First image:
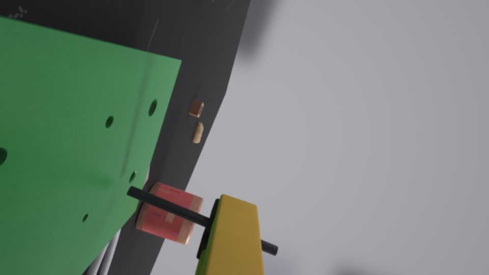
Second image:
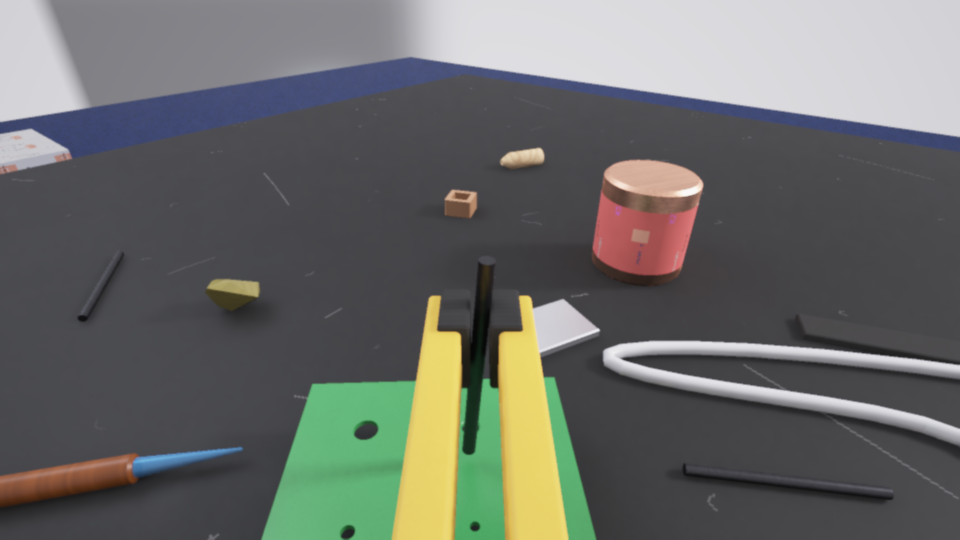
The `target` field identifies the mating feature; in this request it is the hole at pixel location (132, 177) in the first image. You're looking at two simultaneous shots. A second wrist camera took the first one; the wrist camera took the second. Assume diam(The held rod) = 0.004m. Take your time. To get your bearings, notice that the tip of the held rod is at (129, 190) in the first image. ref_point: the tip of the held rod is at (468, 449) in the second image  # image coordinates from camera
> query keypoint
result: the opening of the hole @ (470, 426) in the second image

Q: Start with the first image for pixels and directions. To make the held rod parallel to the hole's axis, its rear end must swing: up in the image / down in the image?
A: Up
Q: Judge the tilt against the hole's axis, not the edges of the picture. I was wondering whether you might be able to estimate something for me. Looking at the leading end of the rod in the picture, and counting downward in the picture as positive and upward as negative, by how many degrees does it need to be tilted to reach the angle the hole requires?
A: +3.2°
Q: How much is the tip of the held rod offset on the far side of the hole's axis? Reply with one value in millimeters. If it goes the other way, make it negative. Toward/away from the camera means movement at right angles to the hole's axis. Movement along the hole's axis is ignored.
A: -10.9
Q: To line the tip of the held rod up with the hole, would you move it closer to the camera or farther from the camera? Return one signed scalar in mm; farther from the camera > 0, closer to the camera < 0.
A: 10.9
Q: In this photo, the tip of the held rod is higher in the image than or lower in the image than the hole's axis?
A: Lower
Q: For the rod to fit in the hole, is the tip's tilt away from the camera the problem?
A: No
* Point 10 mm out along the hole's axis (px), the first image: (153, 184)
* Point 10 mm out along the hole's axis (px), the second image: (470, 404)
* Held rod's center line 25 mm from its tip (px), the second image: (474, 389)
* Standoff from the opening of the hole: 4.1 mm
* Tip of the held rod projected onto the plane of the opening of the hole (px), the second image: (468, 458)
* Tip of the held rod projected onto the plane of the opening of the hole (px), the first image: (119, 186)
